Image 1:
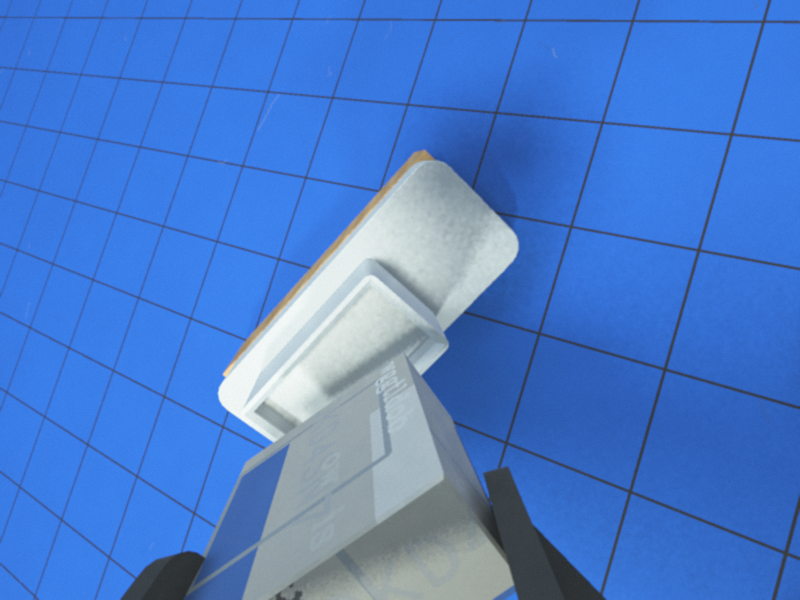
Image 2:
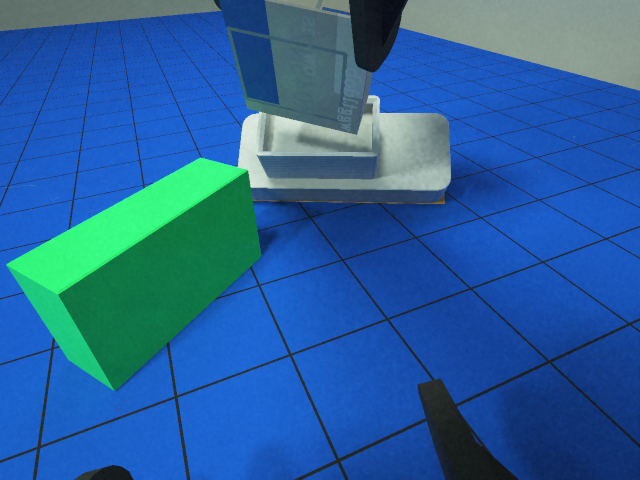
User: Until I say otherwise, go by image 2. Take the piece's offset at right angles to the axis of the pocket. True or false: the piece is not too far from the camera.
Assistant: True
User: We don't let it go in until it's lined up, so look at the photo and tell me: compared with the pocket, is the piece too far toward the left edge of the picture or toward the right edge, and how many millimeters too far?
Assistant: Toward the left edge, 3 mm
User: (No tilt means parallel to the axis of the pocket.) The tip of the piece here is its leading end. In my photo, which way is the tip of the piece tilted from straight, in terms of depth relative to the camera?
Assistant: Toward the camera
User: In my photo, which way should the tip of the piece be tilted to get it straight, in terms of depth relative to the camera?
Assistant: Away from the camera
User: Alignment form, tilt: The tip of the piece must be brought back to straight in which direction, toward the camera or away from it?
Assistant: The tip must be brought back 3° away from the camera.
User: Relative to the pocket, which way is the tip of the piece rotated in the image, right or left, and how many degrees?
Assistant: Left, 5 degrees
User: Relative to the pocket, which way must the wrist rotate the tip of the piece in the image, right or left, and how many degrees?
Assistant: Right, 5 degrees
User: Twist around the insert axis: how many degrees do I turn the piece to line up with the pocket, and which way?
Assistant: 13°, counterclockwise
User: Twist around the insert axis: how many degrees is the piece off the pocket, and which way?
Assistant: 13°, clockwise
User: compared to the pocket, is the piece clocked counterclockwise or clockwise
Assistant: clockwise
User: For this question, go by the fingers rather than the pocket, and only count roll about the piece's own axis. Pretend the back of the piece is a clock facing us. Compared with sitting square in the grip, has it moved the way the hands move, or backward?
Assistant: It has moved backward, 18°.
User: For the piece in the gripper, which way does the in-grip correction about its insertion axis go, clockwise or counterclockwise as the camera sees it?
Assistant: clockwise
